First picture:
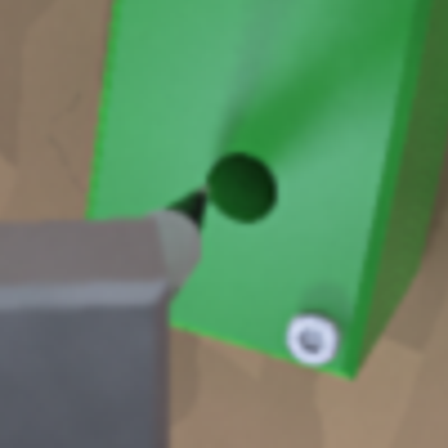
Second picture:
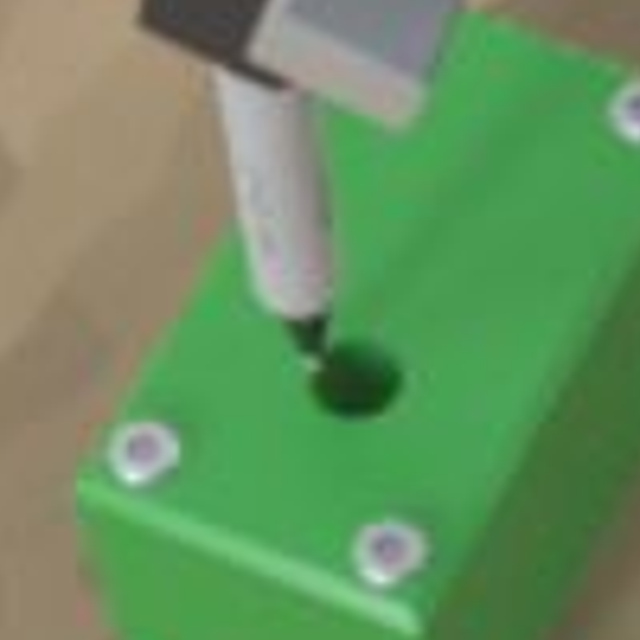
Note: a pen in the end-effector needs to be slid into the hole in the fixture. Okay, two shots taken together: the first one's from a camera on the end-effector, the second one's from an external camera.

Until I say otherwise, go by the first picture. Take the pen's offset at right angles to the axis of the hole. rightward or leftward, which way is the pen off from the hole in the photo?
leftward
